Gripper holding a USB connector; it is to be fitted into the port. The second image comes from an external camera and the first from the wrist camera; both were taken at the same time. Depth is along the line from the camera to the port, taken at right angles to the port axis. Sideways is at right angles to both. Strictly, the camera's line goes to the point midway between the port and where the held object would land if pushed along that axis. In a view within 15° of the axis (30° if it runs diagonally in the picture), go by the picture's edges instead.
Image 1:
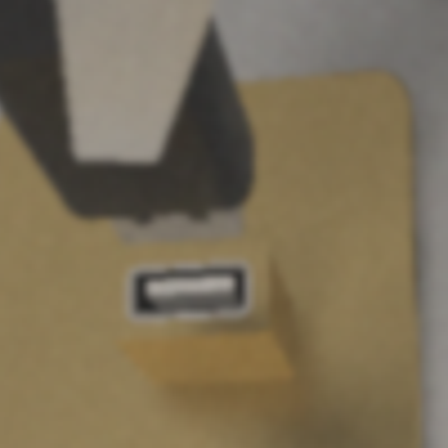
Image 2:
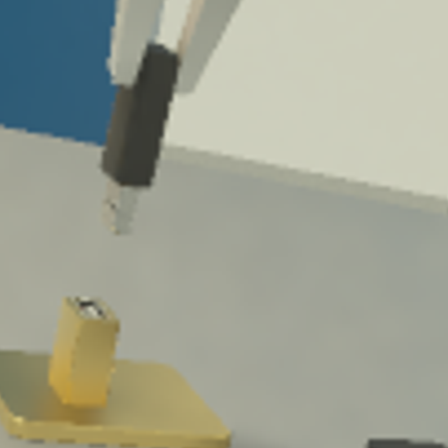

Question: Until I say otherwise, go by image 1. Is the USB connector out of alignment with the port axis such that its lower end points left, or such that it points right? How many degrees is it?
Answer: left, 1°
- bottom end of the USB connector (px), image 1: [183, 220]
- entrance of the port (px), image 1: [188, 291]
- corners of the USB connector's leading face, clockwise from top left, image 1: [124, 202], [244, 194], [243, 238], [122, 244]
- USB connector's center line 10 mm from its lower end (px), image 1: [163, 179]
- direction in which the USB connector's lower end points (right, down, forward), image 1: [0.26, 0.26, 0.93]
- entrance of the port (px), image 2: [91, 308]
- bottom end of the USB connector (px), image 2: [113, 228]
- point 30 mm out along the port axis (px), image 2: [112, 187]
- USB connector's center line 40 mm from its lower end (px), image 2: [152, 61]
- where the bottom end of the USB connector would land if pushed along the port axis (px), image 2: [98, 313]
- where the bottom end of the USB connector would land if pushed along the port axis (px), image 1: [219, 282]
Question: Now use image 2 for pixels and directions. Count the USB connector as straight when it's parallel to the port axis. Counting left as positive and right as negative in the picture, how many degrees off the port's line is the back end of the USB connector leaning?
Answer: -3°
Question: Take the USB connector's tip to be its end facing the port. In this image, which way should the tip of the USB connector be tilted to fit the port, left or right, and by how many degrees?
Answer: Right, 3 degrees
